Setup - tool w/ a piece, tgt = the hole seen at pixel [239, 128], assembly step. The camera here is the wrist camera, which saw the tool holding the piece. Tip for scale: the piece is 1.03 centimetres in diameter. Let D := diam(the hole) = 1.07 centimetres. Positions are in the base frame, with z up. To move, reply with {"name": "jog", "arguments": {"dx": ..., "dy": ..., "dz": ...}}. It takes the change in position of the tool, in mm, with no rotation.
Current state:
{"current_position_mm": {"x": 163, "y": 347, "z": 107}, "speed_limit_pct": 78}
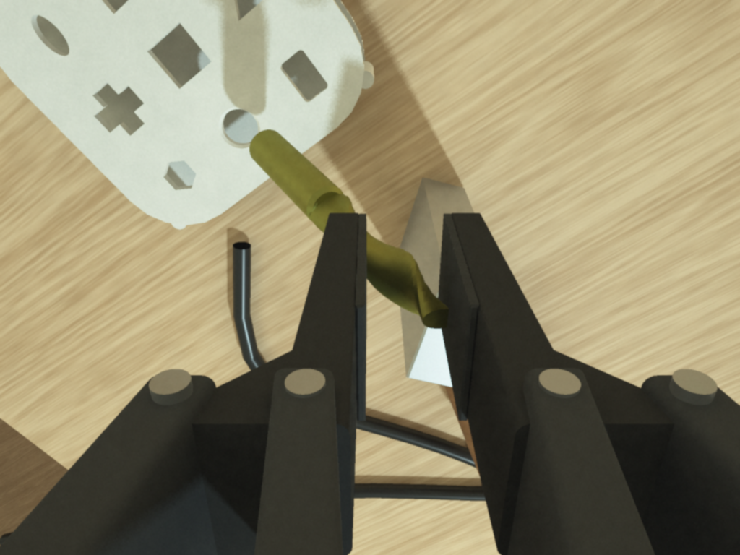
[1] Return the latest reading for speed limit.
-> 78%
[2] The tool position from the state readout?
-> {"x": 163, "y": 347, "z": 107}
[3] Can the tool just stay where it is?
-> {"name": "jog", "arguments": {"dx": 0, "dy": 0, "dz": 0}}
